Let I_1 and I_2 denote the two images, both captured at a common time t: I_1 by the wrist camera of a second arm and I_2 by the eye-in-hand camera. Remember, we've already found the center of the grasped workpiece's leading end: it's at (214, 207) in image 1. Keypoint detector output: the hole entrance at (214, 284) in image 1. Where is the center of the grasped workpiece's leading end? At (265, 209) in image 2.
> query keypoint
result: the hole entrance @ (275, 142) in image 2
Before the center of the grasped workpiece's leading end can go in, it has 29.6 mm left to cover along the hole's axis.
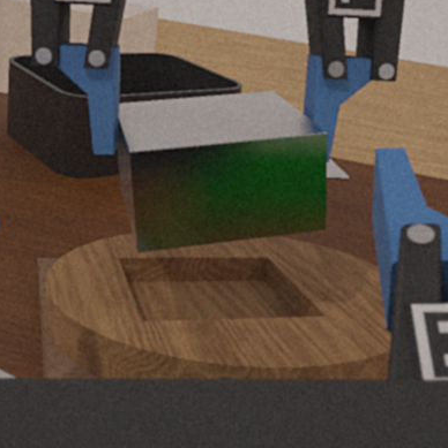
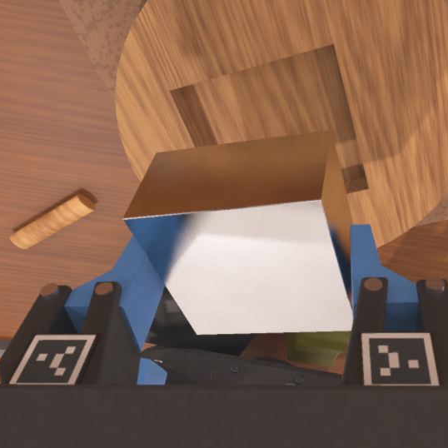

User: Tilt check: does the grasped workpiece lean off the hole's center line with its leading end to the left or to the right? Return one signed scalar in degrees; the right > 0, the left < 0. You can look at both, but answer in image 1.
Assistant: 7
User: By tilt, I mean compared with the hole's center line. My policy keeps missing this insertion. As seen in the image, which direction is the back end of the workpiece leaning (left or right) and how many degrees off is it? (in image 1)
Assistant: Left, 7 degrees
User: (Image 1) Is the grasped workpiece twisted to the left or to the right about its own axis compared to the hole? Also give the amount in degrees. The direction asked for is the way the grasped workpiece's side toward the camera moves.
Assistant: 3° left
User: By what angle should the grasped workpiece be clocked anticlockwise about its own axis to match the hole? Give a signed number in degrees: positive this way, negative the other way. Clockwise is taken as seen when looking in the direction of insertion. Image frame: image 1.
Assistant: 3
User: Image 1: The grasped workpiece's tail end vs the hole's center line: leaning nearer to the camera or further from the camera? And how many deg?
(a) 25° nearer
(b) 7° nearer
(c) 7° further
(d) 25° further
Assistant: b
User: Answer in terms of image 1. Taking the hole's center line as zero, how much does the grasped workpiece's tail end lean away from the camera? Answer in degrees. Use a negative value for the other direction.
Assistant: -7
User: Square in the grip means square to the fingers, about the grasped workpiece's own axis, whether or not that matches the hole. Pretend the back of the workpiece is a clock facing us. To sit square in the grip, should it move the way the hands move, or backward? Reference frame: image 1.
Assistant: It should move the way the hands move, 9°.
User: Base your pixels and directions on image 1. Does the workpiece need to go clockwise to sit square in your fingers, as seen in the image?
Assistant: Yes
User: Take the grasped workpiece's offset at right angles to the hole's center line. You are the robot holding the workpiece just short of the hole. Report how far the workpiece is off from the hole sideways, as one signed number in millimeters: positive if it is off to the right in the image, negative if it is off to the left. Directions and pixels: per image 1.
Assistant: -2.0 mm
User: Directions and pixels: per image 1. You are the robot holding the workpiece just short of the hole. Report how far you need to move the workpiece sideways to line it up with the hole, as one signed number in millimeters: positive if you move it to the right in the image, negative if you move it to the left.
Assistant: +2.0 mm
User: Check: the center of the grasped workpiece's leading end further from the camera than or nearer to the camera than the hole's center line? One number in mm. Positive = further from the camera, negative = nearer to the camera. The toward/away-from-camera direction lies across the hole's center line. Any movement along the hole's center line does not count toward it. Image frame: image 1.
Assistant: -8.8
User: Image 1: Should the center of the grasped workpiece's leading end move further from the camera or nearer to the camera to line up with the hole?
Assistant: further
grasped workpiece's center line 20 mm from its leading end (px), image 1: (212, 148)
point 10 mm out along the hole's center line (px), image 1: (216, 257)
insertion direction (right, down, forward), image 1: [-0.09, 0.98, 0.20]
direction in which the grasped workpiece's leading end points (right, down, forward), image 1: [0.03, 0.95, 0.32]
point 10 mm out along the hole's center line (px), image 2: (273, 156)
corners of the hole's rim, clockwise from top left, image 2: (169, 90), (333, 43), (368, 188), (228, 220)
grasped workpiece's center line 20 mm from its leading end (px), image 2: (254, 253)
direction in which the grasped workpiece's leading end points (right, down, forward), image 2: [0.14, -0.72, 0.68]
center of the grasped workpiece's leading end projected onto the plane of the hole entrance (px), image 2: (270, 163)
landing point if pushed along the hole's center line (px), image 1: (207, 293)
